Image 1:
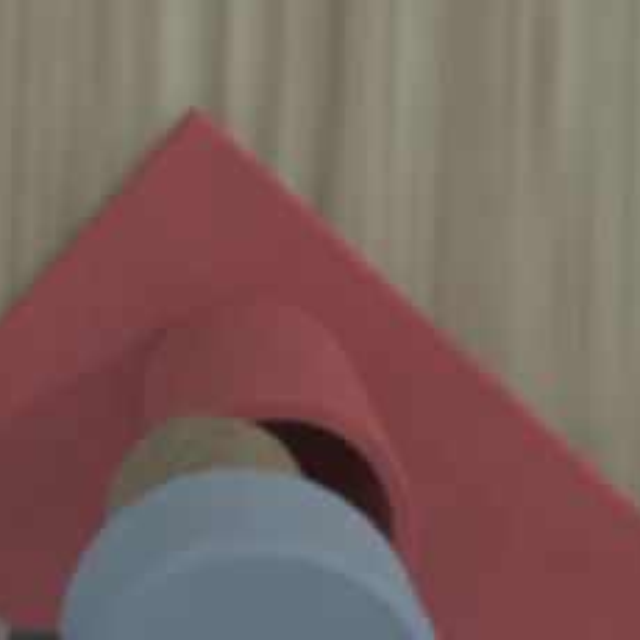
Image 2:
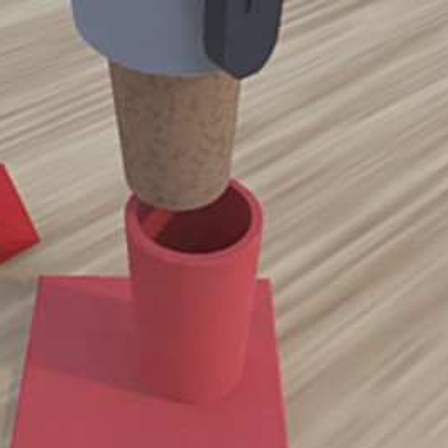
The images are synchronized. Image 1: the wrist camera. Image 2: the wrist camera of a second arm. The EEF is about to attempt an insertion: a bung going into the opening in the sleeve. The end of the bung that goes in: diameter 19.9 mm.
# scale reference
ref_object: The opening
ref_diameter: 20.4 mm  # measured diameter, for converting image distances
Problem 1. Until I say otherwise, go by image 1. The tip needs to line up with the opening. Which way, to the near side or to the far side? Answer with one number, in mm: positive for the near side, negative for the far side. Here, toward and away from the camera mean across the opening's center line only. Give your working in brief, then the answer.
Image 1: tip at (207, 515), opening at (282, 530)
Image 2: tip at (177, 172), opening at (194, 213)
Let g be the gap along the axis, d the offset away from image 1's camera, and s the offset to the right in image 1
s ≈ -6.4 mm
In image 1 it looks -2.7 mm out along the axis: 0.33 g + 0.94 d + 0.05 s = -2.7
In image 2 it looks 6.7 mm out along the axis: 0.76 g - 0.53 d - 0.37 s = 6.7
Solving: g = 3.2 mm, d = -3.6 mm
=> -3.6

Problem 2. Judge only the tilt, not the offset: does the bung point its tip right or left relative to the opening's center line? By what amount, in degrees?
Left, 2°

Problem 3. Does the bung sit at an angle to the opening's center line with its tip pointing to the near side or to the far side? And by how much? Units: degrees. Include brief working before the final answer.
If it were straight, the bung would be seen about 18° from end-on
It's seen about 21° from end-on
Its rear end leans 21 - 18 = 3° to the far side, so its tip points to the near side
=> Near side, 3°

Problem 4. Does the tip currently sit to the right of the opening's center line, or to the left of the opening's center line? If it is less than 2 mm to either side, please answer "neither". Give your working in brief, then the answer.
Tip at (207, 515), opening at (282, 530)
Gap along the axis ≈ 3.2 mm
Pushed straight in, it lands at (206, 504)
Its miss has a component of 69.8 px left
Scale that way ≈ 10.87 px/mm
Offset = 69.8 / 10.87 = 6.4 mm
=> Left
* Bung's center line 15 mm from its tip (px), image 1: (224, 584)
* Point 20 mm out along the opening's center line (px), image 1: (304, 614)
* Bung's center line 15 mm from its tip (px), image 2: (176, 94)
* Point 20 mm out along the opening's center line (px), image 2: (197, 105)
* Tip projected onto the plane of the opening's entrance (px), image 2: (177, 187)

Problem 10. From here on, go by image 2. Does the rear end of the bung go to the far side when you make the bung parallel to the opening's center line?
Yes

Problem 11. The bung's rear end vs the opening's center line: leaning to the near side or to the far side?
Near side
